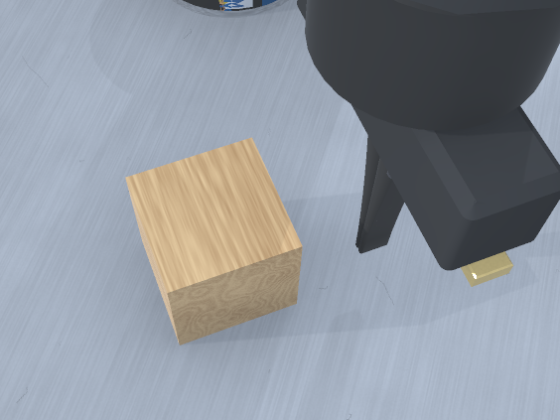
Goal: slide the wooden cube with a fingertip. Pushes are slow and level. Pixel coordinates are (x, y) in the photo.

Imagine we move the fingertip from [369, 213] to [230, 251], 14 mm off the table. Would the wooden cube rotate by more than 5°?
No.
